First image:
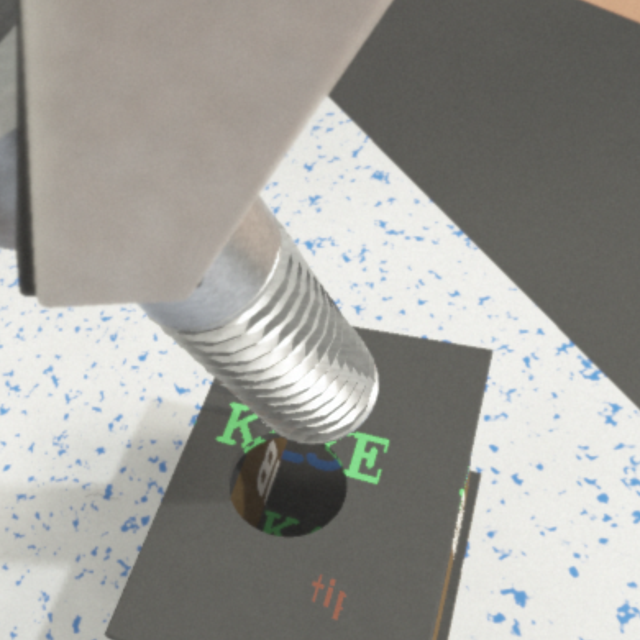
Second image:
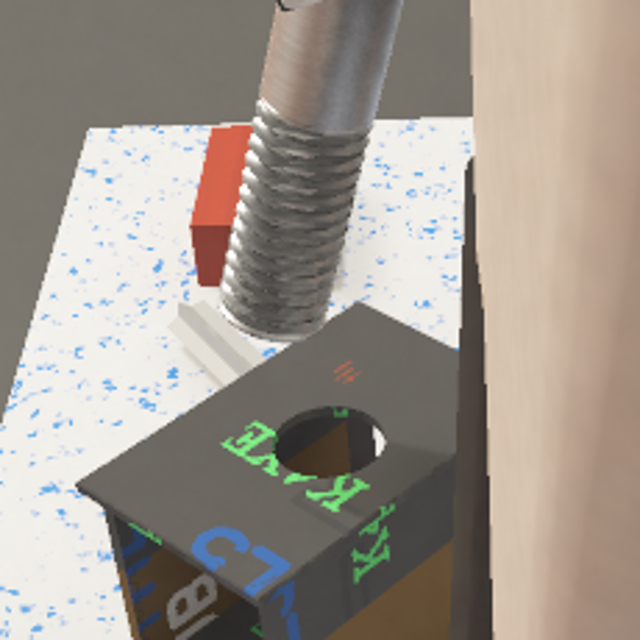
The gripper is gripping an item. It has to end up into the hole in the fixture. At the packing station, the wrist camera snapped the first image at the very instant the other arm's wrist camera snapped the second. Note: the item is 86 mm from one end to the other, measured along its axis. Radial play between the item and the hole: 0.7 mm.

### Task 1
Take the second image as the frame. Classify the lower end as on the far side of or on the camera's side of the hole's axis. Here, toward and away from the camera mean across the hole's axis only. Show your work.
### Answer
The second image: lower end at [270, 314], hole at [328, 441]
The first image: lower end at [316, 387], hole at [285, 481]
Let g be the gap along the axis, d the offset away from the second image's camera, and s the offset to the right in the second image
s ≈ -7.8 mm
In the second image it looks 23.7 mm out along the axis: 0.78 g + 0.63 d + 0.01 s = 23.7
In the first image it looks 13.2 mm out along the axis: 0.47 g - 0.84 d - 0.29 s = 13.2
Solving: g = 28.2 mm, d = 2.8 mm
Final answer: Far side
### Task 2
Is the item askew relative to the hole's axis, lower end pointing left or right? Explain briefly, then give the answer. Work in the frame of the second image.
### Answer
Lower end at [270, 314]
50 mm back along its center line: [327, 58]
If it were straight, that would be at [238, 58]
The difference has a component of 88.6 px right
At about 6.2 px/mm, that's 88.6 / 6.2 = 14.3 mm
Its top leans asin(14.3 / 50) = 17° that way, so its lower end points left
Final answer: Left
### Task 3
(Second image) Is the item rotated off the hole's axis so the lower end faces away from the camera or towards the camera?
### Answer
Towards
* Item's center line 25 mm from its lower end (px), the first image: [255, 318]
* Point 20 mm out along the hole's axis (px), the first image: [270, 425]
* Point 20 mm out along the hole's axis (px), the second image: [319, 355]
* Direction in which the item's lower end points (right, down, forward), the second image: [-0.26, 0.76, 0.59]
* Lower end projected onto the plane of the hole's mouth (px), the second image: [286, 436]
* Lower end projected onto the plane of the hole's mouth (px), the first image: [331, 473]
